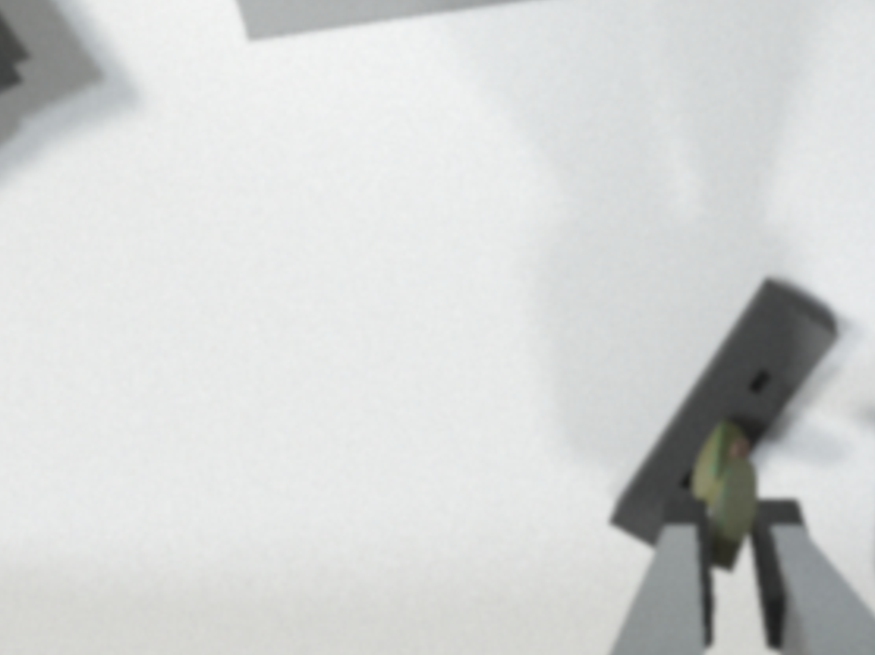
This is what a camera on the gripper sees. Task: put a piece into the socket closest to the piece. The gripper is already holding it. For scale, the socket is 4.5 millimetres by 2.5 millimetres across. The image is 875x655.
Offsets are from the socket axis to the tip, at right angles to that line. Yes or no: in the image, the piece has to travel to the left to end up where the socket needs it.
No
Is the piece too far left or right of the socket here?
left
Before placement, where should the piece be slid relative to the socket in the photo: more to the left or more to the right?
It should be slid more to the right.
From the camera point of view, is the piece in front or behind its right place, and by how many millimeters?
Behind, 2 mm
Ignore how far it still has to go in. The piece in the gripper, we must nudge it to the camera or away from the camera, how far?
To the camera, 2 mm.
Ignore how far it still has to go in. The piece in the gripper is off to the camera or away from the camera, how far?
Away from the camera, 2 mm.
